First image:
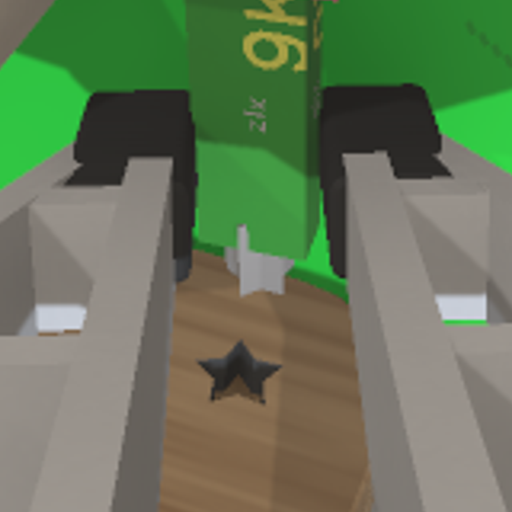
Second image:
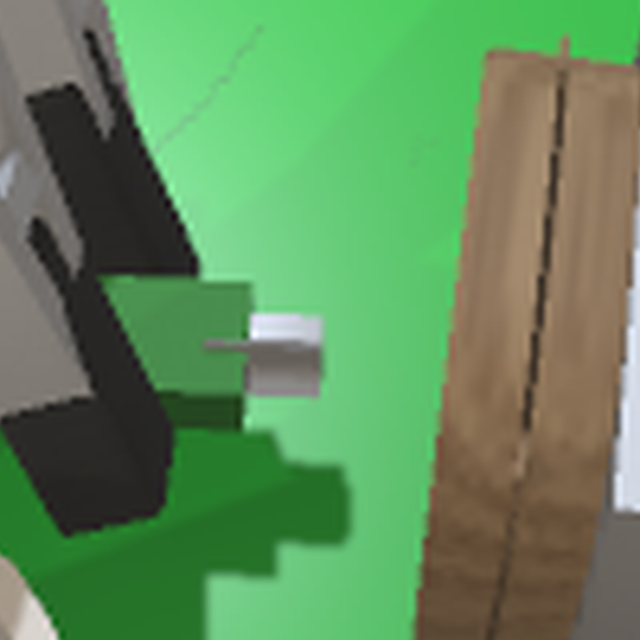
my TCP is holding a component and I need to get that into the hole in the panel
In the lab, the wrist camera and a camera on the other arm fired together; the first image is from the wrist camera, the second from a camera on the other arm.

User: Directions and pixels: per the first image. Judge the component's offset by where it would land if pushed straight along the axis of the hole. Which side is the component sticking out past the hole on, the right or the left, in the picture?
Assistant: right

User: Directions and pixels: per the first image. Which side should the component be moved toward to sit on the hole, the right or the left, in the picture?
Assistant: left

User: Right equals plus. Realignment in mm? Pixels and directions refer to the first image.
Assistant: -1 mm

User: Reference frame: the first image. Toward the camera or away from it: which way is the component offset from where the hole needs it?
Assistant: Away

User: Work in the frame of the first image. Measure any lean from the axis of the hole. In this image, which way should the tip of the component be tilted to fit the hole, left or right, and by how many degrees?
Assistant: Left, 4 degrees

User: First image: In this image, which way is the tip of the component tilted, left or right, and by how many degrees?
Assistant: Right, 4 degrees
